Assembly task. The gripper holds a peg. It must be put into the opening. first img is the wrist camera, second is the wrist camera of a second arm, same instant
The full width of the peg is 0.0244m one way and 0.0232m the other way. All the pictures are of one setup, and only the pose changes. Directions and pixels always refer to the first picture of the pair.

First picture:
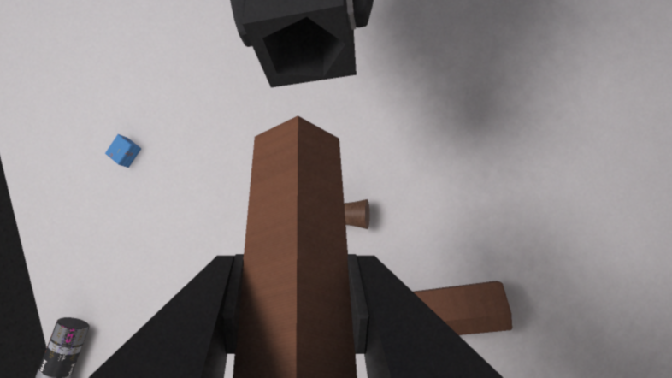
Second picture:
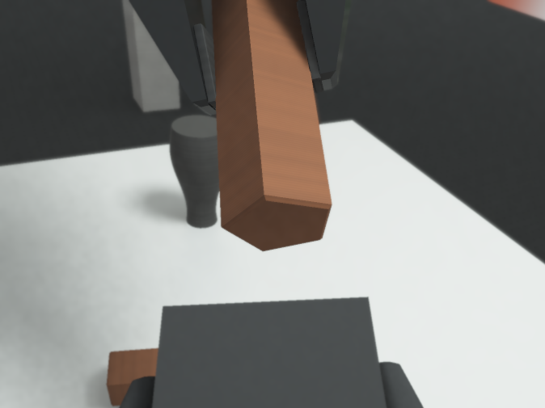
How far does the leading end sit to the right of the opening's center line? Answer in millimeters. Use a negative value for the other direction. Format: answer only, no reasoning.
-1.1

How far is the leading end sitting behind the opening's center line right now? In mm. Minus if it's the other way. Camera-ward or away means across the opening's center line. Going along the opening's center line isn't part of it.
+8.7

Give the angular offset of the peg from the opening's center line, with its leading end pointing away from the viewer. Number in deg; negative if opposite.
+7

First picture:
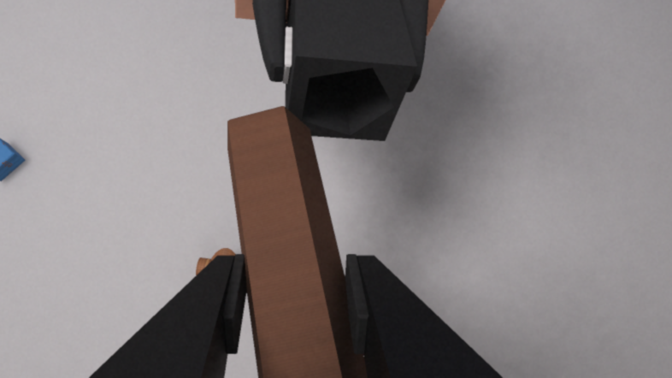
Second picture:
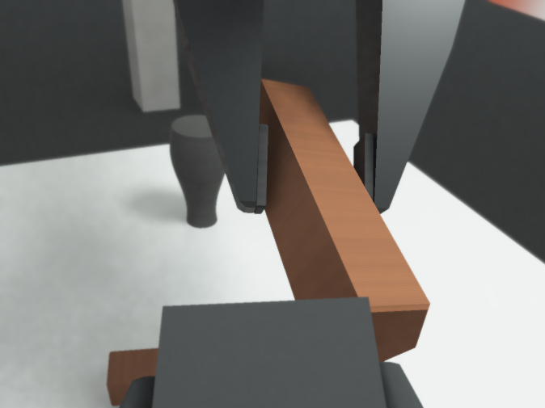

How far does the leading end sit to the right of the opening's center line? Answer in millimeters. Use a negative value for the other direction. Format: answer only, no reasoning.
-22.1

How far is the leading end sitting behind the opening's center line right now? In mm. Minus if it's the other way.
+7.0

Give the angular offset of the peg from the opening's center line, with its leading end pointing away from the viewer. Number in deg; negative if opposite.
-11

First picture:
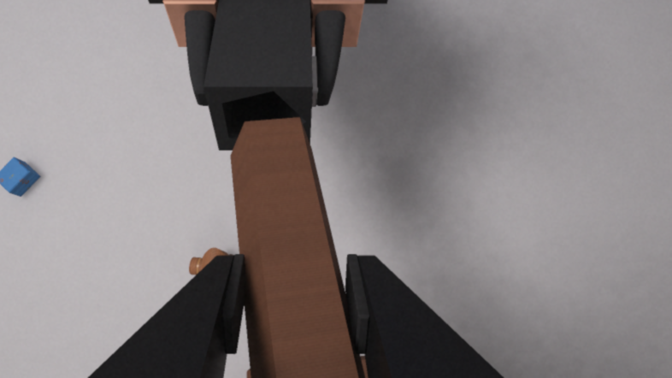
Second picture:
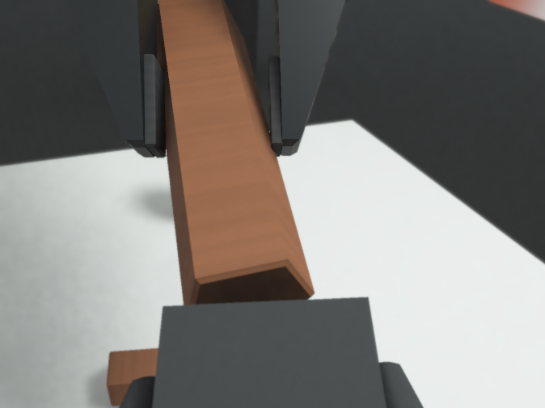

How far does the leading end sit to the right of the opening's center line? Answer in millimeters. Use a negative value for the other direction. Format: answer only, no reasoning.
+3.2

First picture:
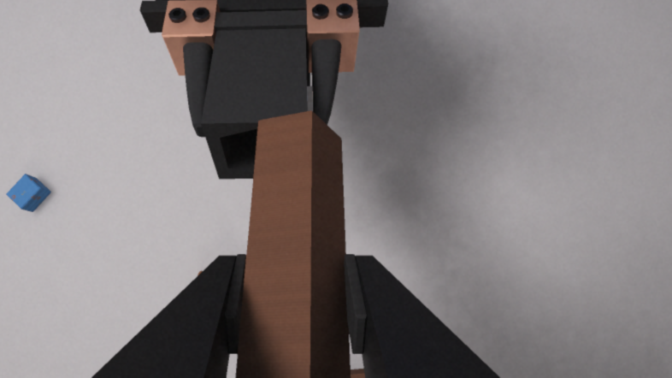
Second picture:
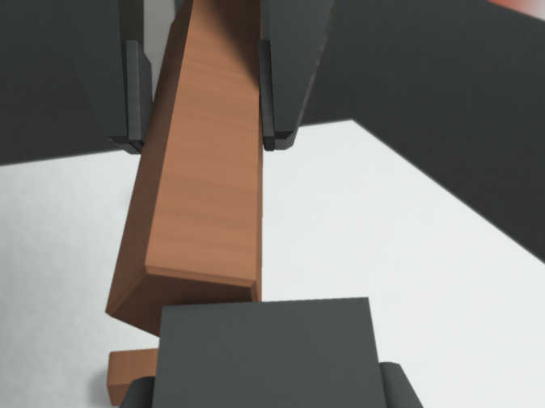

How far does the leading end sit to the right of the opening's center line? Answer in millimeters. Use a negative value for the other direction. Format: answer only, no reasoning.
+11.0

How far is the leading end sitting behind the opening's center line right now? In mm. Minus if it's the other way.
-10.5

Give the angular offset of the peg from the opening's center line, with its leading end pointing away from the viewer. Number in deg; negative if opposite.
-3

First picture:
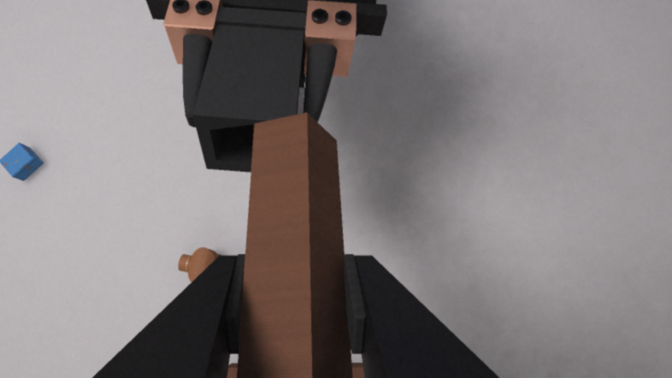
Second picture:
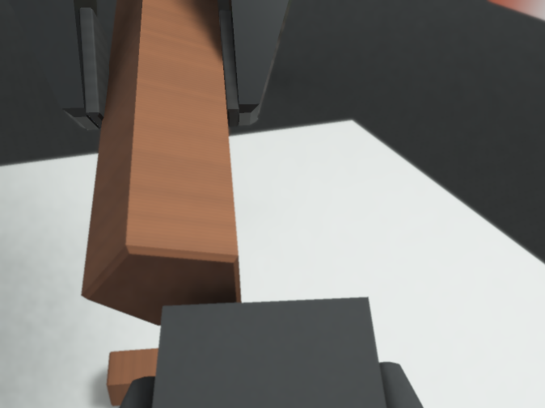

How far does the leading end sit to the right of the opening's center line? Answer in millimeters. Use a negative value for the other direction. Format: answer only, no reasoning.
+13.2

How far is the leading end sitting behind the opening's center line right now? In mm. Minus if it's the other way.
-13.1
